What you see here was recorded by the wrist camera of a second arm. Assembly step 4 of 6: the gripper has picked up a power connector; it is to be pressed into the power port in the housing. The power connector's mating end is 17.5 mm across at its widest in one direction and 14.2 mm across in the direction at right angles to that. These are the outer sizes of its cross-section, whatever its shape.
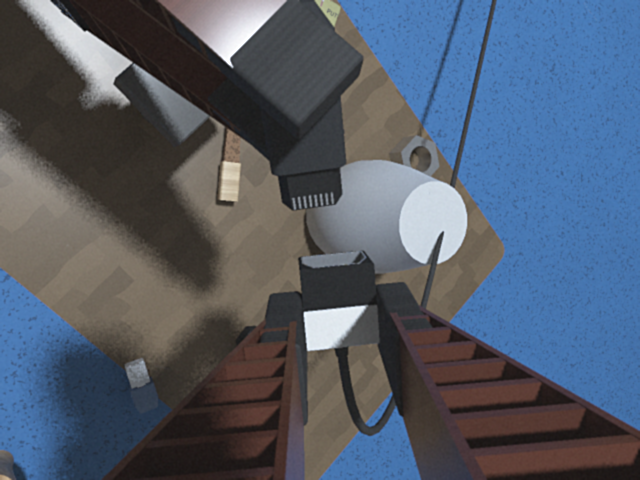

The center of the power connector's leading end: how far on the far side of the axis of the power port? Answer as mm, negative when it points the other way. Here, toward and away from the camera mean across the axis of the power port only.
-0.3

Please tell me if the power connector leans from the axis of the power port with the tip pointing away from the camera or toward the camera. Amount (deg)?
away, 20°

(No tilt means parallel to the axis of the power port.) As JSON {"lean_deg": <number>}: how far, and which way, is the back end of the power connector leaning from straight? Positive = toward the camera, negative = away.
{"lean_deg": 20}

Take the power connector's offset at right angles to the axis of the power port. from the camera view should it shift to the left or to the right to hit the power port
to the right

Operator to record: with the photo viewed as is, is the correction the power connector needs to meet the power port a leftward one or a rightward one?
Rightward

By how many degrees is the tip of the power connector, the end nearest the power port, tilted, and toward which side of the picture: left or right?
2° to the right

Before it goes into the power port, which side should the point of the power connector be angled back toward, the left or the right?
It should be angled back toward the left.
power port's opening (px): (334, 259)
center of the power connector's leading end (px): (312, 197)
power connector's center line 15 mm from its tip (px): (305, 147)
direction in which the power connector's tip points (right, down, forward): [0.11, 0.85, 0.51]
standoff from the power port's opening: 19.0 mm
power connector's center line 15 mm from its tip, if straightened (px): (307, 144)
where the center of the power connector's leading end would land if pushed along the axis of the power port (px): (317, 261)
